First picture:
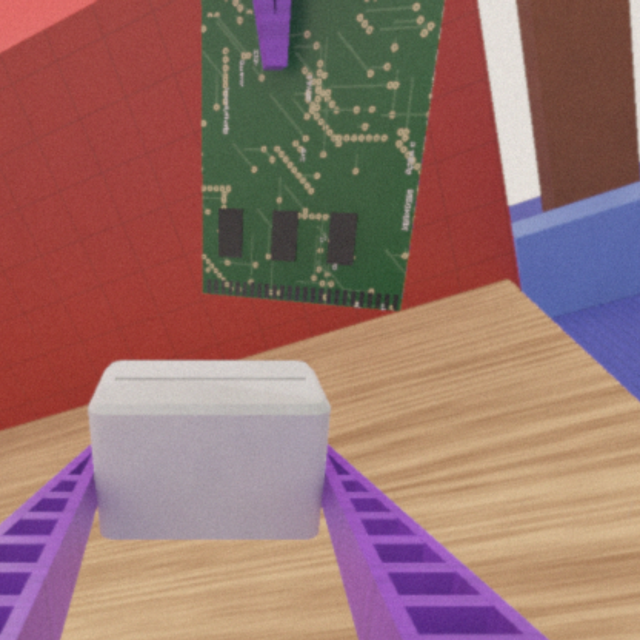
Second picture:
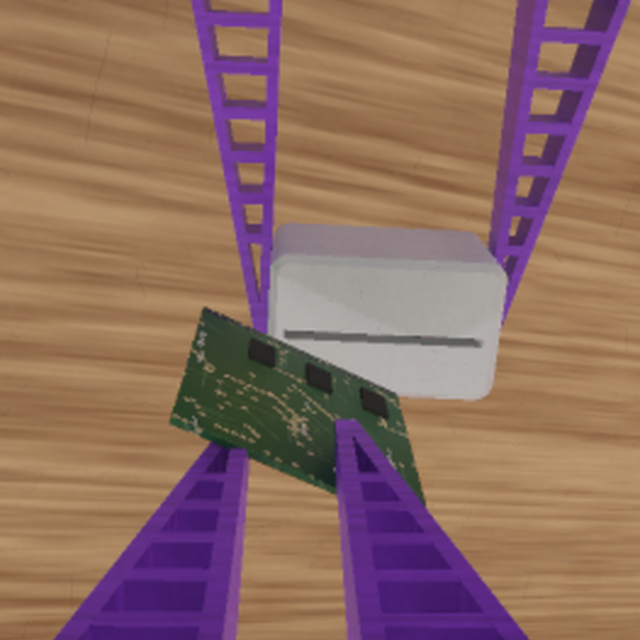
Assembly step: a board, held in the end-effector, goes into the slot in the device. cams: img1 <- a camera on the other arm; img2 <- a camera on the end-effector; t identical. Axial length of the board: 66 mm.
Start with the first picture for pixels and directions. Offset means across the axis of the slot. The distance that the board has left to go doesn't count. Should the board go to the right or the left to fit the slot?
It should go to the left.
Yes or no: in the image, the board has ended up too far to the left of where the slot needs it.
No
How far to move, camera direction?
1 mm away from the camera.
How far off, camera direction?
1 mm too close to the camera.
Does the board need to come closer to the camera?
No.
